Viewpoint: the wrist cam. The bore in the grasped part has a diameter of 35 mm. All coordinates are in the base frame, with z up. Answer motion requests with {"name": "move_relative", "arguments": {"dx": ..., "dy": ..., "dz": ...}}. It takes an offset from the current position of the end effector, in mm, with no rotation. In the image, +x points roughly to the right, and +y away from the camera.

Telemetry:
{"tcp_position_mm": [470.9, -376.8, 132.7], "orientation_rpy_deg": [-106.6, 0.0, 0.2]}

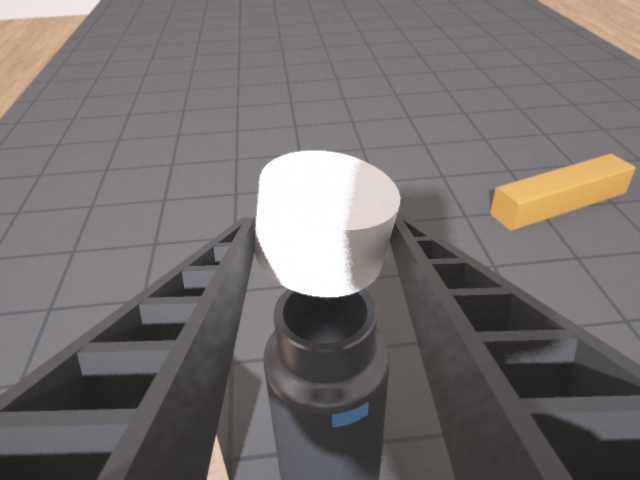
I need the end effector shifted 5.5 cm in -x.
{"name": "move_relative", "arguments": {"dx": -55.0, "dy": 0.0, "dz": 0.0}}
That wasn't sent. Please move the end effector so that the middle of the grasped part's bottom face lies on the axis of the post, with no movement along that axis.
{"name": "move_relative", "arguments": {"dx": 1.5, "dy": -4.2, "dz": 0.0}}
